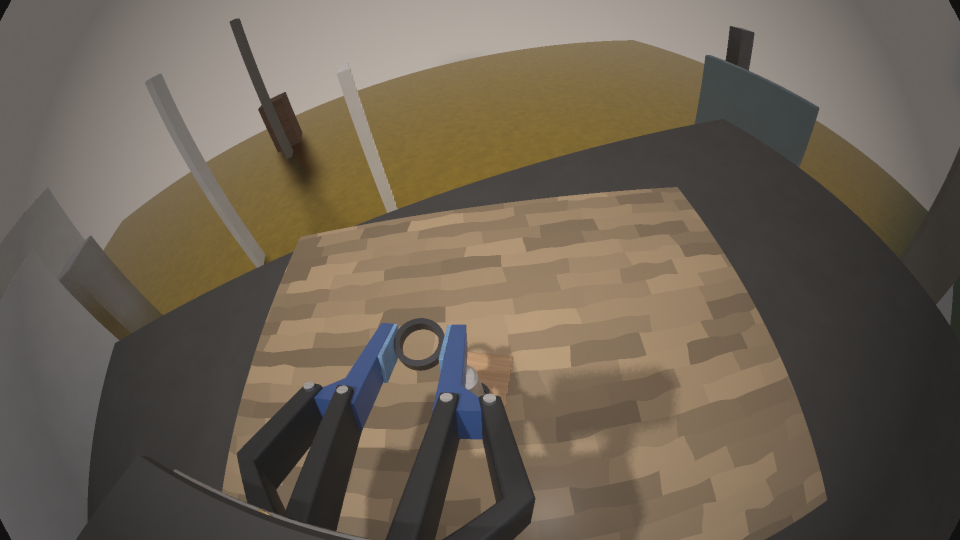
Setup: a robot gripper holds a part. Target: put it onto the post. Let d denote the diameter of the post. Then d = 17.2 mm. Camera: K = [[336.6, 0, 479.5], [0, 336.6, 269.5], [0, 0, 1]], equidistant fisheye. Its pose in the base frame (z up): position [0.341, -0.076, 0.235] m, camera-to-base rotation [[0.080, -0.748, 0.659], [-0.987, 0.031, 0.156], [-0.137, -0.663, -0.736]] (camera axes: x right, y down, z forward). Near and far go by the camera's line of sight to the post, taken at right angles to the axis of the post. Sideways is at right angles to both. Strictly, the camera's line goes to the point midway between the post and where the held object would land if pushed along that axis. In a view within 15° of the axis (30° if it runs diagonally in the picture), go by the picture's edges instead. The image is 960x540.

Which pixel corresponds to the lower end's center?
[421, 346]
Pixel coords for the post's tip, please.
[463, 376]
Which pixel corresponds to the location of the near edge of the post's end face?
[468, 385]
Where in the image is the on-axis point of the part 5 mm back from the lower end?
[419, 342]
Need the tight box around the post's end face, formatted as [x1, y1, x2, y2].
[453, 366, 474, 386]
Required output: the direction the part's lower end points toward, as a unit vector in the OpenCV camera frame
[0.05, 0.59, 0.81]
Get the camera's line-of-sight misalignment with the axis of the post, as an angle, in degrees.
26
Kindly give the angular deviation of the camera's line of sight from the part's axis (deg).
26
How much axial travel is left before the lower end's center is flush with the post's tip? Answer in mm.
46.5 mm
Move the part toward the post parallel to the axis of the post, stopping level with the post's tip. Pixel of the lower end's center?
[443, 383]
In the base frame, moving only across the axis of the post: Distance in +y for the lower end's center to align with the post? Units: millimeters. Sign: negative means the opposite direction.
-12.3
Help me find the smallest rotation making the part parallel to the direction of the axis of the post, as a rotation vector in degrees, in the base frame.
[-6, 6, 0]
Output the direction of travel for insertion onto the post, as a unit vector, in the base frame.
[0.00, 0.00, -1.00]
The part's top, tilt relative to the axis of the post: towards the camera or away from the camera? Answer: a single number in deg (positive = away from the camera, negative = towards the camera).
-8
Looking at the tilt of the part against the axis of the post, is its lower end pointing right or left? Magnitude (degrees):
2 deg left
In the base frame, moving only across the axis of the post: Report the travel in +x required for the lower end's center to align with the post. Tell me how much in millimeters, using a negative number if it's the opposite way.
5.1
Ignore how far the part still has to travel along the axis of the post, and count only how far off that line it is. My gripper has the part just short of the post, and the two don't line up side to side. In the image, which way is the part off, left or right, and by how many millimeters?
Left, 13.2 mm
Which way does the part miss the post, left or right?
left
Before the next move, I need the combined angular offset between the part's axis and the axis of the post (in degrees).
8
